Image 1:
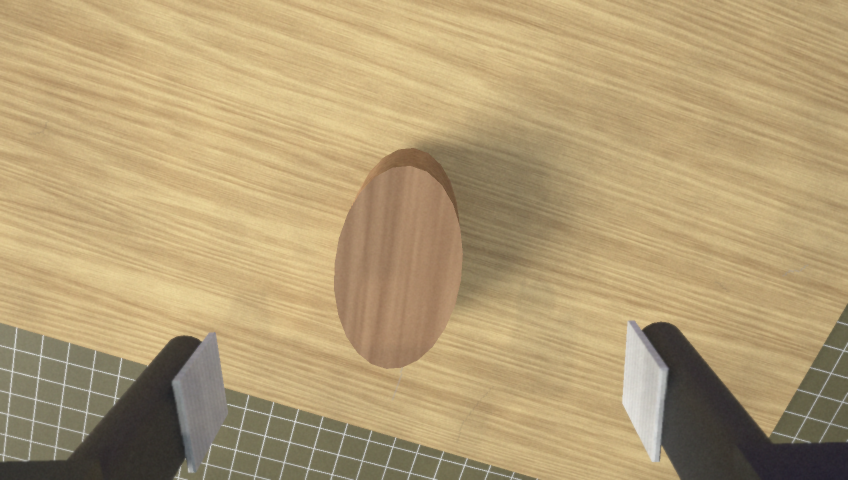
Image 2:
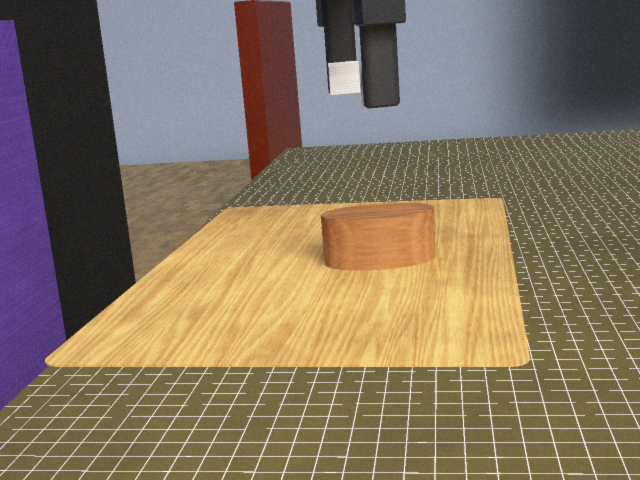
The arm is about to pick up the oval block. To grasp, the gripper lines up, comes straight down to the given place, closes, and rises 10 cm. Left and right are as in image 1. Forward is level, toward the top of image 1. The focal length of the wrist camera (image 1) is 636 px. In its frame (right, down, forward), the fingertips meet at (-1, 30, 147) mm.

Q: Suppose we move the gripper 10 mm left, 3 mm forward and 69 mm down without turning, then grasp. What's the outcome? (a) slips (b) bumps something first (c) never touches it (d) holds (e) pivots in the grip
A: c
